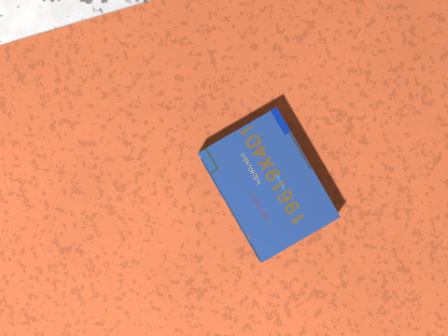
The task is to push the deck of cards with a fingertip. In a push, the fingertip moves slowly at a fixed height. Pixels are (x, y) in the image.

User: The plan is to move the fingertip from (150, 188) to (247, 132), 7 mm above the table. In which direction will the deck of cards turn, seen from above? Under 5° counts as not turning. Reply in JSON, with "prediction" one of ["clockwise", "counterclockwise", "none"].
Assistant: {"prediction": "clockwise"}
